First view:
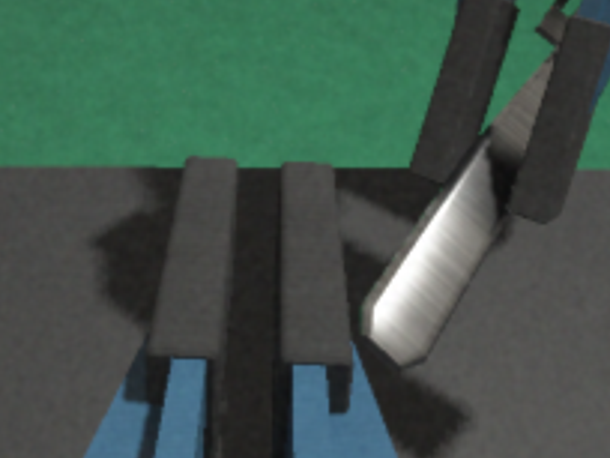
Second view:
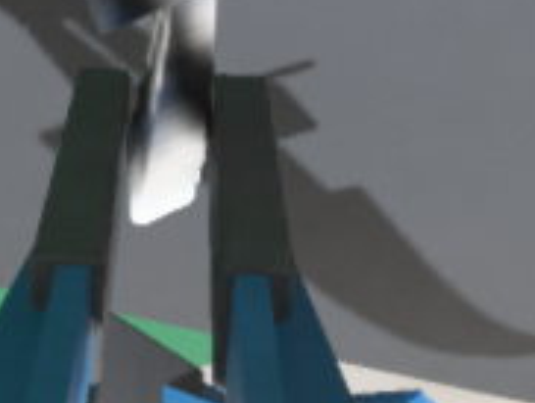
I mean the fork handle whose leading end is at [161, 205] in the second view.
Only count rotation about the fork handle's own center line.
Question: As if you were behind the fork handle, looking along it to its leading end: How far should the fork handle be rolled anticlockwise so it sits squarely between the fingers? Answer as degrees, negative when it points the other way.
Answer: -29

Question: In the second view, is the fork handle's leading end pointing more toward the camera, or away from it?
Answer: away

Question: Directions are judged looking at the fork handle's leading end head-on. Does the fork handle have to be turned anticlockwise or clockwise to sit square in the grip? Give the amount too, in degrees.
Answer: anticlockwise, 29°

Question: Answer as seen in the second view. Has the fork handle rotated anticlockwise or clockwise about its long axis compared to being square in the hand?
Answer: anticlockwise

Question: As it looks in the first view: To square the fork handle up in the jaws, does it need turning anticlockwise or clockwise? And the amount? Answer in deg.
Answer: anticlockwise, 29°
